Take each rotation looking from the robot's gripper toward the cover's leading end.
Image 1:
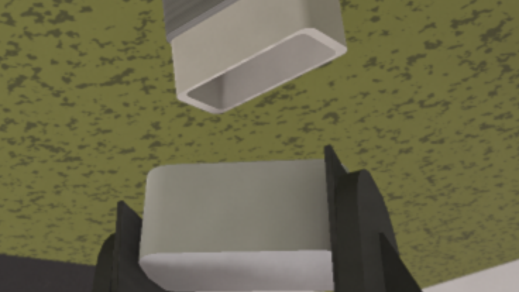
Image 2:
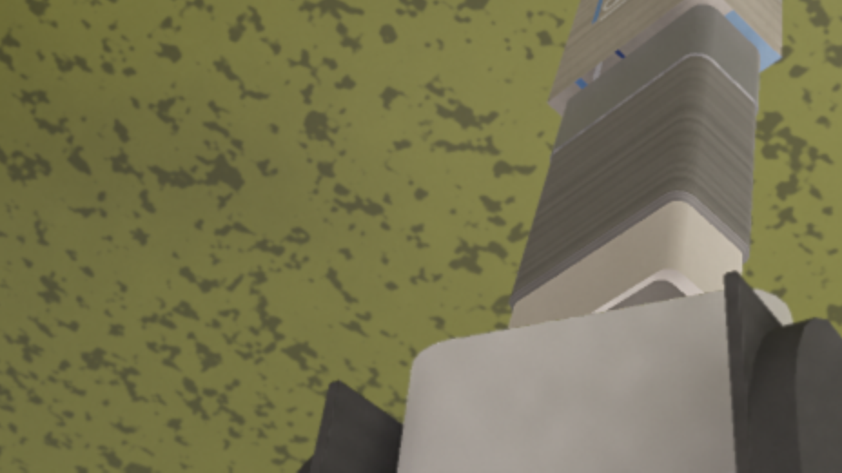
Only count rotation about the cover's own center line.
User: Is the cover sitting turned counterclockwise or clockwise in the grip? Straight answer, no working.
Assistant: clockwise
